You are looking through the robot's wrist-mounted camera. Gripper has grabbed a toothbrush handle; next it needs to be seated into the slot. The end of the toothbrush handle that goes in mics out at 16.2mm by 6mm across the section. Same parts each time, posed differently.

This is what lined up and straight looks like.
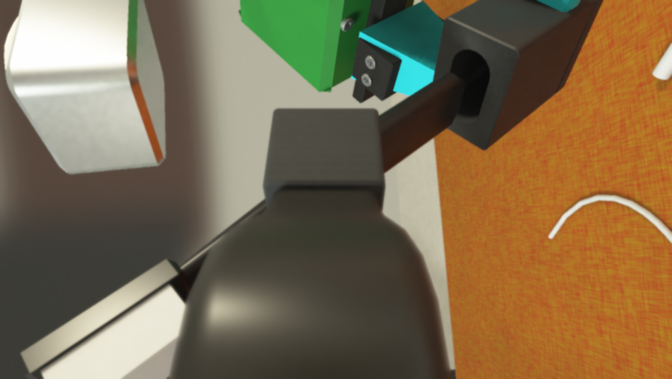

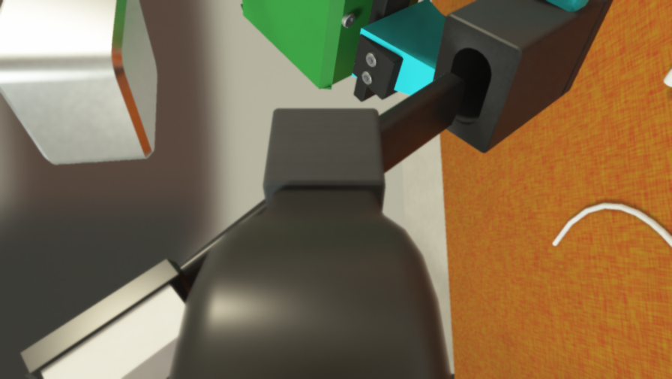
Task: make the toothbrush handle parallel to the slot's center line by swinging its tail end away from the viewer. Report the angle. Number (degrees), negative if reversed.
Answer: 1
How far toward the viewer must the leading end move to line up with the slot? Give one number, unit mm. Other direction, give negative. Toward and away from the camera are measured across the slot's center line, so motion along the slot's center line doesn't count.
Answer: 3.0
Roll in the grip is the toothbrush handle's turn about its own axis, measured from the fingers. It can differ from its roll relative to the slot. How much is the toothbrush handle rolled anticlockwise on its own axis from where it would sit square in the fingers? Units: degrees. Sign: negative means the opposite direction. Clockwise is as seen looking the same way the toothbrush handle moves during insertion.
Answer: 0
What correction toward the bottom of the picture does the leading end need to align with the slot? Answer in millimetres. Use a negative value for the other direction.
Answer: 0.0
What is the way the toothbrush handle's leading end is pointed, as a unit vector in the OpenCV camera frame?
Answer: [0.73, -0.51, 0.45]

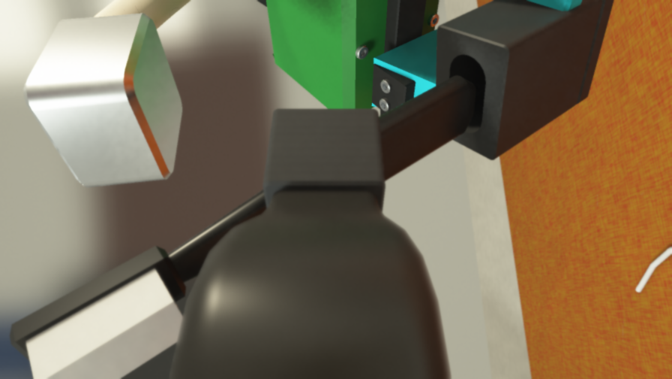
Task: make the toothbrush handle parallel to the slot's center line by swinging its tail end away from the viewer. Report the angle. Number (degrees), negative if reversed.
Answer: 0
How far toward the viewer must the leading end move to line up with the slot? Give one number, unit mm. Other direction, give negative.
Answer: -1.2
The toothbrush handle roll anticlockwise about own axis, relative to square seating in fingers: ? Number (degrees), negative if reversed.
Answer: 10
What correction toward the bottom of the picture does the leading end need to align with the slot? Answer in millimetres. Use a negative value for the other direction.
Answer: -1.3
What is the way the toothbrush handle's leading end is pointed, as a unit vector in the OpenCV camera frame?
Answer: [0.79, -0.47, 0.39]

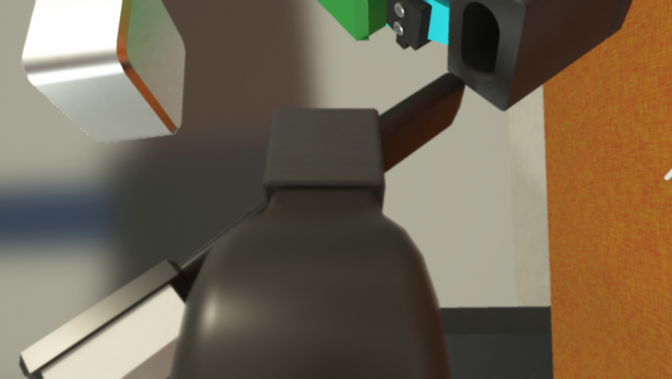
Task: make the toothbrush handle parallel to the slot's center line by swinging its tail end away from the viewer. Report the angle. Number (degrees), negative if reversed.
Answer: 16
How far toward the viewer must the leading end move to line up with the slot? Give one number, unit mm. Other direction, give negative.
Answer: 10.7
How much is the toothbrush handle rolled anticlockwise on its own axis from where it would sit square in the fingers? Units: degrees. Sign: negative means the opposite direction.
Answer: 0
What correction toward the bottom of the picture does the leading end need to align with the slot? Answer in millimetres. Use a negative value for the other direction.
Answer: -7.2
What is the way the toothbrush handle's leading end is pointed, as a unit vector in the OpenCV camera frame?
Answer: [0.73, -0.51, 0.45]

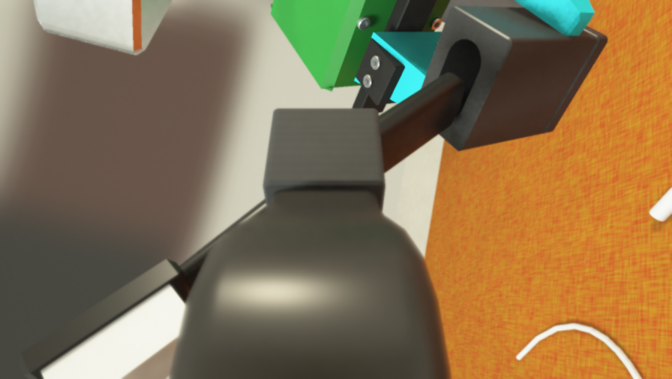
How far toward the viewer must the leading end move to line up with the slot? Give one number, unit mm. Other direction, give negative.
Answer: -1.8
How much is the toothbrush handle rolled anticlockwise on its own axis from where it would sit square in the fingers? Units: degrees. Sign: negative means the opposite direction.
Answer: 0
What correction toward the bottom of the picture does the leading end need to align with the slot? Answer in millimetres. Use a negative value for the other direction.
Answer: -3.5
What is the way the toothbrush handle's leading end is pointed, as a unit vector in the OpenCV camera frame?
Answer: [0.73, -0.51, 0.45]
